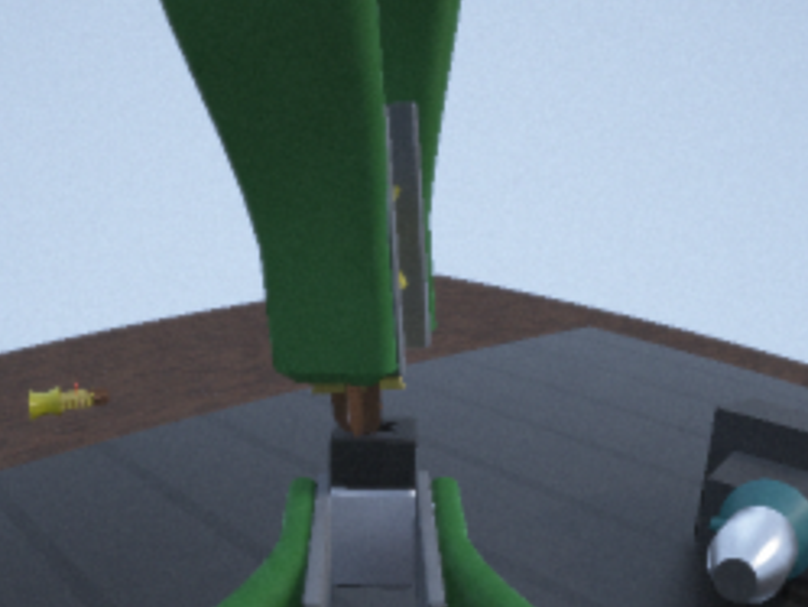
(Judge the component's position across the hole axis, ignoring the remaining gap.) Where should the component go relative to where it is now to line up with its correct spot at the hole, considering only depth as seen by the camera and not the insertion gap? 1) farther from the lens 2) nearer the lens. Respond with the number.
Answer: 1
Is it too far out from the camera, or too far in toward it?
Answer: Too far in toward the camera, 2.8 mm.
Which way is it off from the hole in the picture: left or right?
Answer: Left
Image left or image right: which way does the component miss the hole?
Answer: Image left
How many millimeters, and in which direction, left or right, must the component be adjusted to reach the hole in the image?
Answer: 1.9 mm, right
